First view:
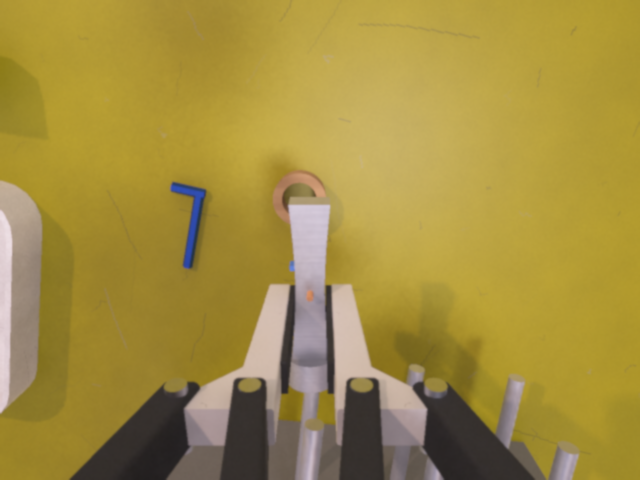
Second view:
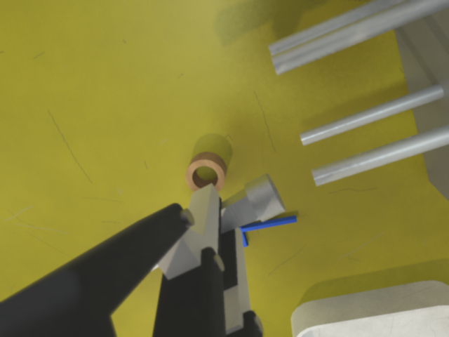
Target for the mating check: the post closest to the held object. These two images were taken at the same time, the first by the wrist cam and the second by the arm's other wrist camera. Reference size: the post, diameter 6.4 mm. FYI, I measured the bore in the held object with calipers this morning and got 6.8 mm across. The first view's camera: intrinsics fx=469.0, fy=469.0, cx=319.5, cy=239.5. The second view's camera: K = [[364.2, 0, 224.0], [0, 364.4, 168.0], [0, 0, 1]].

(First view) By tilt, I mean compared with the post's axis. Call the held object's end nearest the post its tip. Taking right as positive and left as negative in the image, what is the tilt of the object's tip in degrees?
6°

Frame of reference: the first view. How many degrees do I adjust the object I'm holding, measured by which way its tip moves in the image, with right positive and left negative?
-6°

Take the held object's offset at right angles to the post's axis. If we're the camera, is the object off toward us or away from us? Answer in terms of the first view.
away from us

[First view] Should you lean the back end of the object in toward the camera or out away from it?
away

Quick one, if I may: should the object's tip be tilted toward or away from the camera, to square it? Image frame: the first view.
Toward

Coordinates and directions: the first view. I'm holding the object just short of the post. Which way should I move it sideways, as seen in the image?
Right.

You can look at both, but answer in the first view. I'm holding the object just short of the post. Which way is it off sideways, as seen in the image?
Left.

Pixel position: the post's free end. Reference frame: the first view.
(314, 424)

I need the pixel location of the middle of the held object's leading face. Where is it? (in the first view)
(311, 377)

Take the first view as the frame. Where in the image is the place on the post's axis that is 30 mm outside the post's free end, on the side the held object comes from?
(324, 340)

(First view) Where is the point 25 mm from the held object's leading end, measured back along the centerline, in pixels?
(310, 308)

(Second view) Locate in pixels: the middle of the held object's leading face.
(276, 191)

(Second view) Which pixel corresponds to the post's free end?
(313, 177)

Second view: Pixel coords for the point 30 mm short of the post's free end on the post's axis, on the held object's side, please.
(235, 203)

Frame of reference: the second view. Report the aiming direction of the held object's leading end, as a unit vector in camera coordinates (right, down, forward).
[0.88, -0.45, -0.17]

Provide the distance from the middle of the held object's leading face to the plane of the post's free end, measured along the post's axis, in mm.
15 mm

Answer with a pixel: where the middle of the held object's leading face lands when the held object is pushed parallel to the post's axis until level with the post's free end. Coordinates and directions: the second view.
(314, 179)

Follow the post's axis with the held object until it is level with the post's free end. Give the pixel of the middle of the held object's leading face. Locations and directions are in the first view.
(306, 416)
